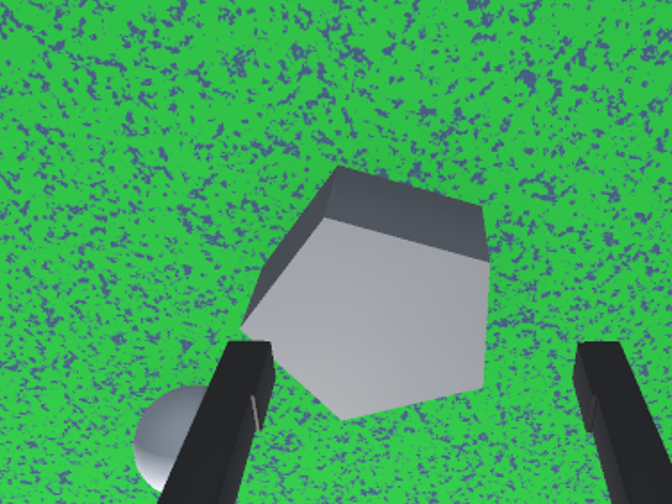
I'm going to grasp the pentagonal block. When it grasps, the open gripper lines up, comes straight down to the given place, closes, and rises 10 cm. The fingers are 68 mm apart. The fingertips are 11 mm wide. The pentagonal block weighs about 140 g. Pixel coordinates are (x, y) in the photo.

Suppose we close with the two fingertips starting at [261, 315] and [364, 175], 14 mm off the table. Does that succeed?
Yes.
